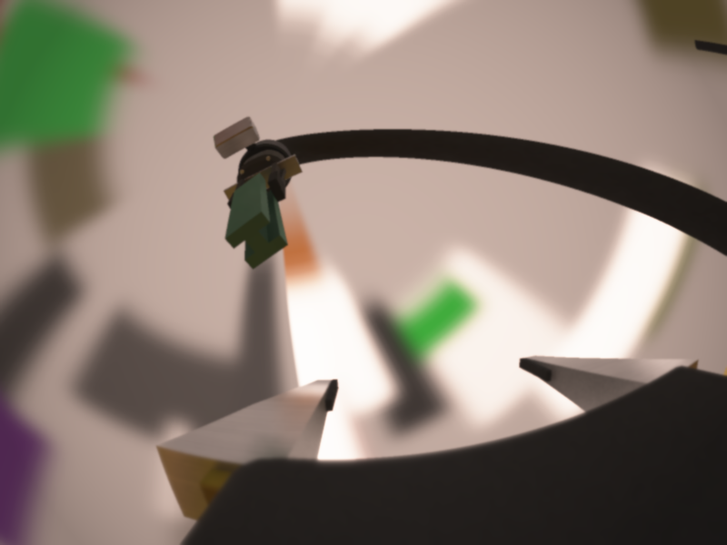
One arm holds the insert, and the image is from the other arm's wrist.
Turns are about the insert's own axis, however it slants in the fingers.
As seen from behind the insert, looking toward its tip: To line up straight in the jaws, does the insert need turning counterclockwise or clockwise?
counterclockwise
